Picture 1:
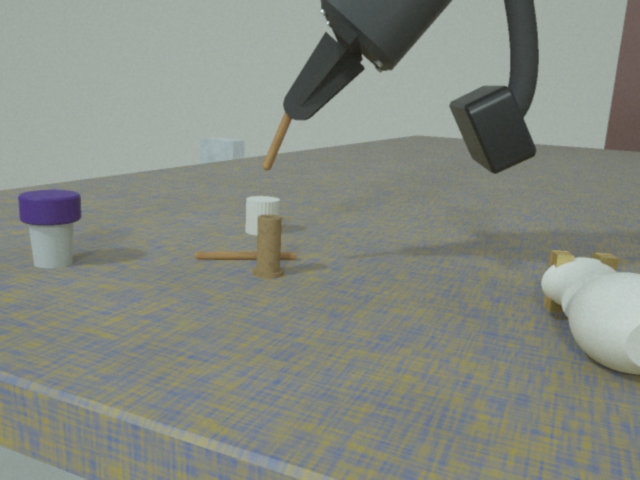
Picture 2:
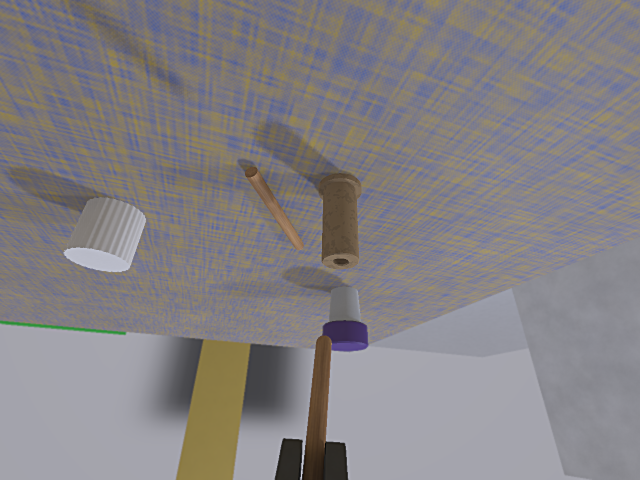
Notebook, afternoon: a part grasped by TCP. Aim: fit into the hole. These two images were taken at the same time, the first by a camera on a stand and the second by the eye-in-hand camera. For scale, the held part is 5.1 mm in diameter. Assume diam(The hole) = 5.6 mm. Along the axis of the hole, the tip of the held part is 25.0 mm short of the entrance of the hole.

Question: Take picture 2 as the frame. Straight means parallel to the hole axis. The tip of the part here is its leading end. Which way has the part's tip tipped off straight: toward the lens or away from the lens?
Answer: Away from the lens, by 21°.
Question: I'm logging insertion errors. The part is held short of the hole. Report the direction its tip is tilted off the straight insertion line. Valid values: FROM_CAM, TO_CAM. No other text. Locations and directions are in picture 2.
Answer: FROM_CAM
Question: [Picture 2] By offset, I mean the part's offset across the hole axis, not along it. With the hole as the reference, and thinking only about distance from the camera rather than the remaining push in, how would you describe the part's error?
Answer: Further from the camera than the target
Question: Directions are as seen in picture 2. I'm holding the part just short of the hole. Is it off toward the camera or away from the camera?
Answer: It's off away from the camera.
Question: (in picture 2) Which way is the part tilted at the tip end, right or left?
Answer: Right
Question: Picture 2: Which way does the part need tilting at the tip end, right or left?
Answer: Left
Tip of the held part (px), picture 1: (265, 170)
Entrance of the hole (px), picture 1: (269, 216)
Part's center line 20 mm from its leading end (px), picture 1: (279, 136)
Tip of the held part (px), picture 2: (324, 336)
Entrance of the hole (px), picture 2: (340, 262)
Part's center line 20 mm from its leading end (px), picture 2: (319, 399)
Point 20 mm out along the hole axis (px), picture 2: (340, 318)
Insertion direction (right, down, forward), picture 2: [0.03, -0.87, 0.49]
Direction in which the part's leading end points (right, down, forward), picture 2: [0.08, -0.64, 0.76]
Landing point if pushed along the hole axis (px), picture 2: (325, 266)
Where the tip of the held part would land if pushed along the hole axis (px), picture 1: (264, 214)
